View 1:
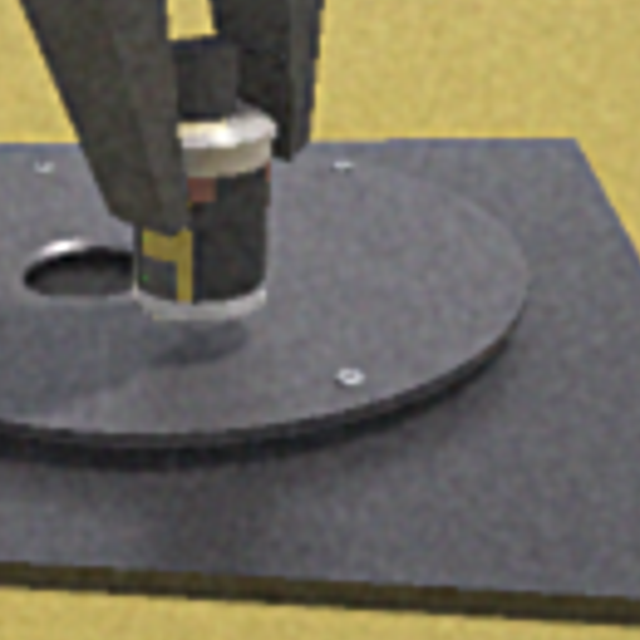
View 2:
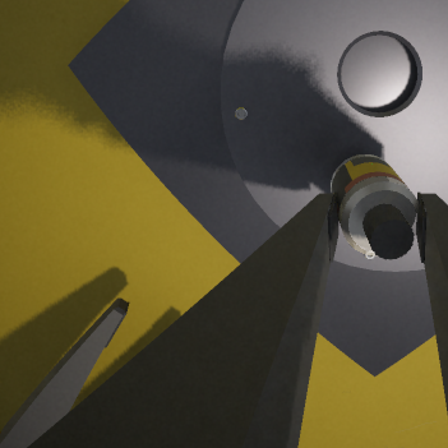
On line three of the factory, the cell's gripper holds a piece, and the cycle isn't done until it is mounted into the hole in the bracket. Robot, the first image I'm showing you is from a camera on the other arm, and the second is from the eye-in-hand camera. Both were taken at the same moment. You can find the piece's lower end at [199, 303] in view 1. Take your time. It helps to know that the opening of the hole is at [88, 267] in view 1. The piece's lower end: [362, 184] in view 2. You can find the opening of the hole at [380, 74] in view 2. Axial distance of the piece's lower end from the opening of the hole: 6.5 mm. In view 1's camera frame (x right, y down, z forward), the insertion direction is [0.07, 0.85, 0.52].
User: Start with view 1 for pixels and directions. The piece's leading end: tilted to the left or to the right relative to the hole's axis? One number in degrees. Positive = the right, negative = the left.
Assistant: -1

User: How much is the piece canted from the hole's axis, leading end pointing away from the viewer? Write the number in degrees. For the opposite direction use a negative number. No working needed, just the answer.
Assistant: -1

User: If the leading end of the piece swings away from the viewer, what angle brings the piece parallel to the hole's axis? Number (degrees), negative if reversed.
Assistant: 1

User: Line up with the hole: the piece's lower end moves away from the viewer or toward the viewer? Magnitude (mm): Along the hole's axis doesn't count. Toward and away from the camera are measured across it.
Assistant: 35 mm away

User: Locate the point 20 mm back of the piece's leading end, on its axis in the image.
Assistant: [200, 201]

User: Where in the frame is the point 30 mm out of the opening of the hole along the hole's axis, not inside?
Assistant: [80, 131]

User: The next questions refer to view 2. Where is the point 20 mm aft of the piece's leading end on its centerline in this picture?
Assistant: [373, 203]

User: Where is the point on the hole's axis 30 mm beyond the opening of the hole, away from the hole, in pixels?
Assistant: [398, 81]

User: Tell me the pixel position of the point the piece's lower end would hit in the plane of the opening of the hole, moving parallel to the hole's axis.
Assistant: [360, 179]

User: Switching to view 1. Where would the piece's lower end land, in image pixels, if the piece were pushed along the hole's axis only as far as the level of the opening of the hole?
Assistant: [199, 334]
